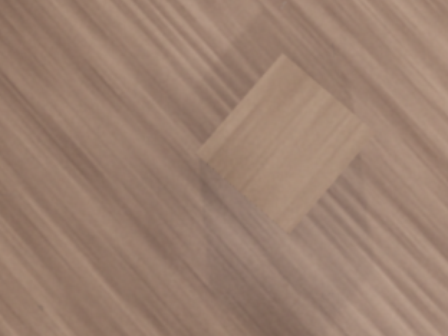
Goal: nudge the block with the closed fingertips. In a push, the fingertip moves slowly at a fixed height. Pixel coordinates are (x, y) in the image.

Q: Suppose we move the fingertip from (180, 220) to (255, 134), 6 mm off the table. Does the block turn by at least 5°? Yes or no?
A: Yes
